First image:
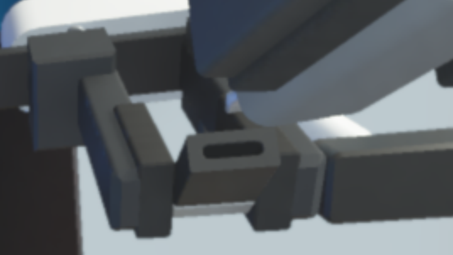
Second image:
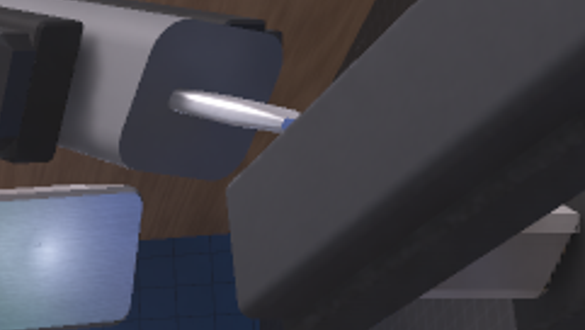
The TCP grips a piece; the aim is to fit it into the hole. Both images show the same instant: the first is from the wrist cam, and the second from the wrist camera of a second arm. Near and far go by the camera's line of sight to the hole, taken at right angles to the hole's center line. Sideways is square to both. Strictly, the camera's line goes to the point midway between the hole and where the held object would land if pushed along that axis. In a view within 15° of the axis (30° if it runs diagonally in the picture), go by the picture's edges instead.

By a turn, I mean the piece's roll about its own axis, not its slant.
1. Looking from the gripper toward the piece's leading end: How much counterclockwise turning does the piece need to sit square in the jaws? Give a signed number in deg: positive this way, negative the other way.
-8
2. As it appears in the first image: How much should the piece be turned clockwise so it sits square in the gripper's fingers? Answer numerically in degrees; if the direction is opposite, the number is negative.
8
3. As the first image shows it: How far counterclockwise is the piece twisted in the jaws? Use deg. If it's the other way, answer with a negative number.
8
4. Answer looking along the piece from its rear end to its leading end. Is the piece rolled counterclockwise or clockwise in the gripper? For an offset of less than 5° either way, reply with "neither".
Counterclockwise
